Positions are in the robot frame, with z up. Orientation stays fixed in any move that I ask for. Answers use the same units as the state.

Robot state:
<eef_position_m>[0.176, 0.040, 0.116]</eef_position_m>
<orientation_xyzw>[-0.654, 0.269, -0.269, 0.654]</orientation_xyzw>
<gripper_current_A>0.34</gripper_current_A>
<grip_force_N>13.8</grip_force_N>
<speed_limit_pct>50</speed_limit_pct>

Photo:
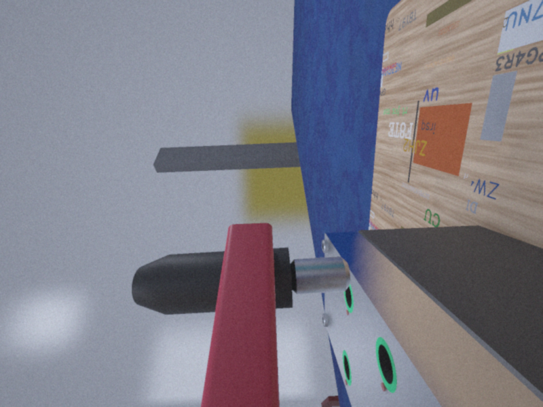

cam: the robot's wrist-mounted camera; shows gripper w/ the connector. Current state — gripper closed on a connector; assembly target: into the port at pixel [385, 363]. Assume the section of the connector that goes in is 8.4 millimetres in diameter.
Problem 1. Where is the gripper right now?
[0.176, 0.040, 0.116]
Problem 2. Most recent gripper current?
0.34 A
